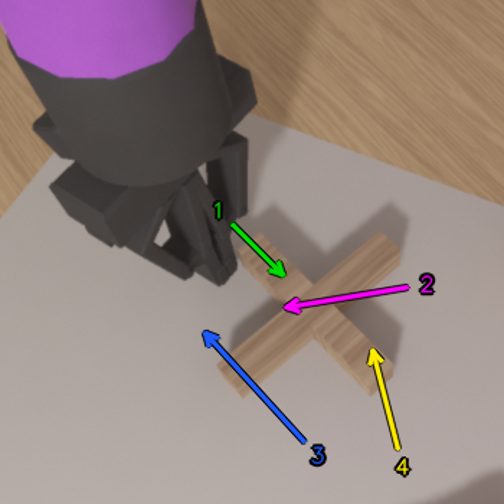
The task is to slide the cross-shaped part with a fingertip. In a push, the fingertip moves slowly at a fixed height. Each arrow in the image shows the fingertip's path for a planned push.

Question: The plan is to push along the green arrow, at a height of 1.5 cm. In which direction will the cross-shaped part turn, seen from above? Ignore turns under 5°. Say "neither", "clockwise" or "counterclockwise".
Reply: neither
